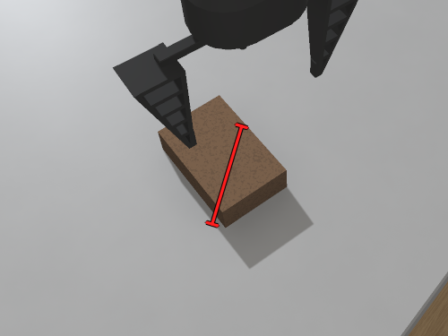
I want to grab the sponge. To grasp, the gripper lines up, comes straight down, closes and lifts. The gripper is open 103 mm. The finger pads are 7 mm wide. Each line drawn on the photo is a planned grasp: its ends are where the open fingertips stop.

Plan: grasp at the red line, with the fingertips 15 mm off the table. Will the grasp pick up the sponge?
No
